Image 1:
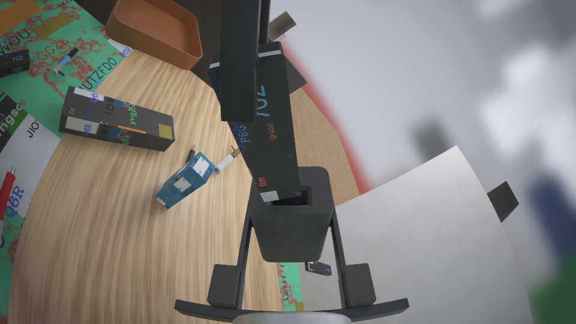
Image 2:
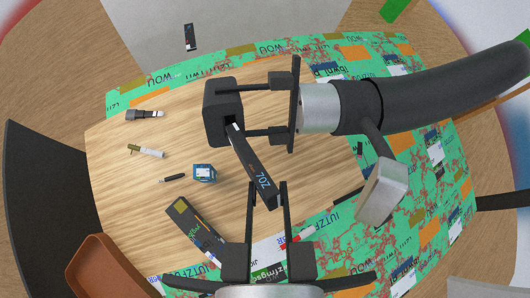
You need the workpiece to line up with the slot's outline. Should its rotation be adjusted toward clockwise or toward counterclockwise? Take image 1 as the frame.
It should be adjusted toward clockwise.
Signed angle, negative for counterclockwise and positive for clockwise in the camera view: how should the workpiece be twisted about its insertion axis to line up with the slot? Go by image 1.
7°
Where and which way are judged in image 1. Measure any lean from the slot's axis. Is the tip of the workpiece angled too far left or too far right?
Too far right
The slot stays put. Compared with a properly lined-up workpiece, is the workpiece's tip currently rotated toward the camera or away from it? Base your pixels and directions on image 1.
The tip is rotated 14° away from the camera.
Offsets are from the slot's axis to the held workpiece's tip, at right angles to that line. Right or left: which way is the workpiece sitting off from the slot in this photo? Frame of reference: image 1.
left
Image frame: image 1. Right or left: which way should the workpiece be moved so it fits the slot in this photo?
right
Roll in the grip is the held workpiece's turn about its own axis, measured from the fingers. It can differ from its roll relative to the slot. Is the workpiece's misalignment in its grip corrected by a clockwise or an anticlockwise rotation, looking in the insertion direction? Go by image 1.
Clockwise
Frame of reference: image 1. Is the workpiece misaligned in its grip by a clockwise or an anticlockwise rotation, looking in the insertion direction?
Anticlockwise
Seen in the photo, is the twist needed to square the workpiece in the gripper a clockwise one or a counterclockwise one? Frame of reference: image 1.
It's a clockwise twist.
